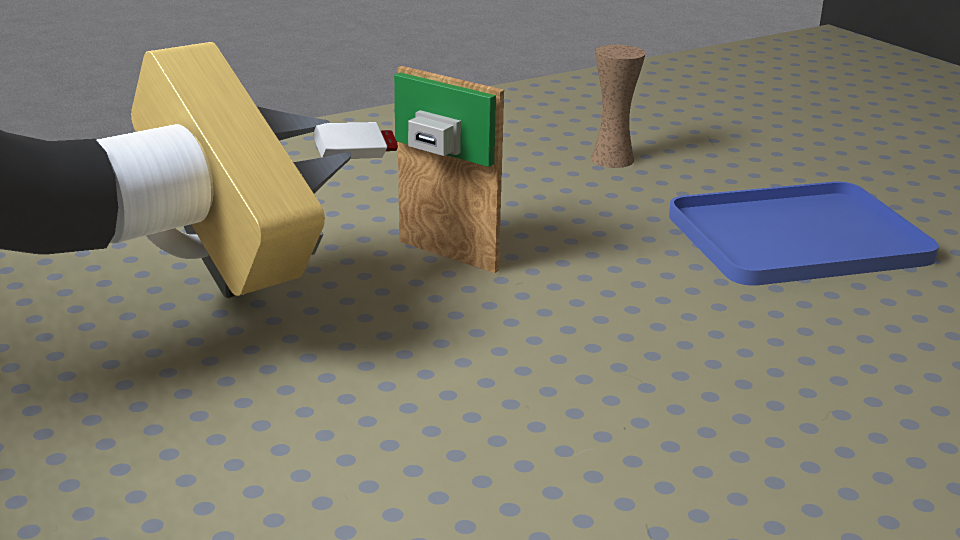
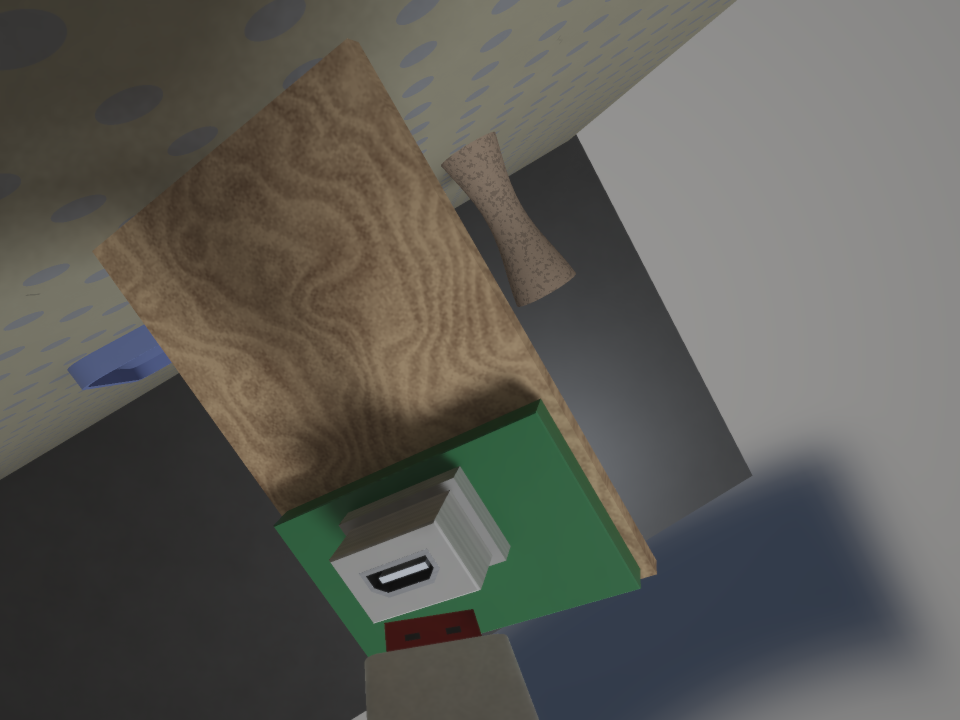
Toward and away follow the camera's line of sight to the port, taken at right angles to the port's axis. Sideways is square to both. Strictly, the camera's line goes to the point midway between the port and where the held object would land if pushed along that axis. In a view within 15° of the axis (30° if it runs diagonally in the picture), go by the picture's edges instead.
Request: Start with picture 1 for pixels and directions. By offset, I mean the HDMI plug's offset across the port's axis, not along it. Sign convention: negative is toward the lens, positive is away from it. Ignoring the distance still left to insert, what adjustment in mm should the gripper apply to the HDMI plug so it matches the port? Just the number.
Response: -9
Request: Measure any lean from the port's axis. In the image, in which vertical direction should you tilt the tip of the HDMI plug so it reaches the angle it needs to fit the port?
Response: Up
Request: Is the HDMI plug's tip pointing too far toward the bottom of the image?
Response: Yes
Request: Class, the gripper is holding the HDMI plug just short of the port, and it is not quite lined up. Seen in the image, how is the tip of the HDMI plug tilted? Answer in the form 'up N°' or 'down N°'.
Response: down 20.4°
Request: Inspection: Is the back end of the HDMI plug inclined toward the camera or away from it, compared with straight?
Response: The back end is inclined 18.6° away from the camera.
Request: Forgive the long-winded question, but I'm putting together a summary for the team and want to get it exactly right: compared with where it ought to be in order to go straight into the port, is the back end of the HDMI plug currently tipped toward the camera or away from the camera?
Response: Away
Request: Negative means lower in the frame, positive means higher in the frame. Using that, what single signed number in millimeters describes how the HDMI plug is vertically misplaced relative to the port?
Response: +7 mm
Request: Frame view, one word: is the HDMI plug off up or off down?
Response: up
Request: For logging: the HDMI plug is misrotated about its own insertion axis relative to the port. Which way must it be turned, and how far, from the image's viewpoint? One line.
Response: counterclockwise 30.6 degrees
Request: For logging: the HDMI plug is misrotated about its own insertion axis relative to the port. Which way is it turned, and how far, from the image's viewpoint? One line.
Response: clockwise 30.6 degrees
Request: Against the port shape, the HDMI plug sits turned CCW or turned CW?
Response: CW
